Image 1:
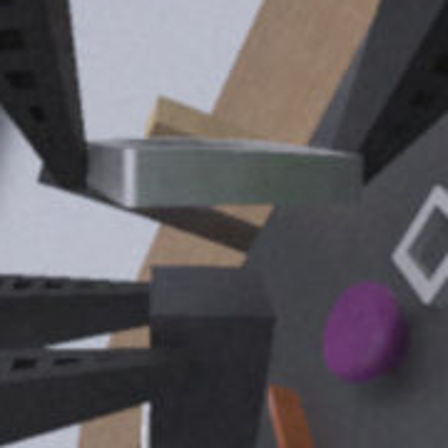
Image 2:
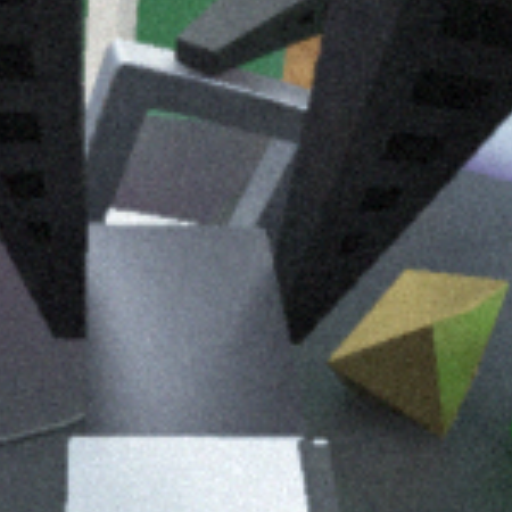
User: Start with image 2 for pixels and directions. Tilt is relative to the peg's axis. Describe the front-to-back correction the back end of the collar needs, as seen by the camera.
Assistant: Leaning away from the camera
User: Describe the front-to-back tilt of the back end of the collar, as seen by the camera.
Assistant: Leaning toward the camera
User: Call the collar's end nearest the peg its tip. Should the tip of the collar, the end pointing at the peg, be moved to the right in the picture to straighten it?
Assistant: No
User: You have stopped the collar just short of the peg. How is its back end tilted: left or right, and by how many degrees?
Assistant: Left, 8°
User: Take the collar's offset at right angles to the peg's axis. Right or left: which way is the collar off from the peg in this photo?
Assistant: It's off to the right.
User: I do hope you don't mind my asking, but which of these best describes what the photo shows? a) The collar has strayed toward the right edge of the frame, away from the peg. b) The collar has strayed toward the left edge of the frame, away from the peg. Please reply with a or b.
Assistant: a
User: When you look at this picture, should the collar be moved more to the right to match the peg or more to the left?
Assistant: left
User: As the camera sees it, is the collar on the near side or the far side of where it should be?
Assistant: the near side
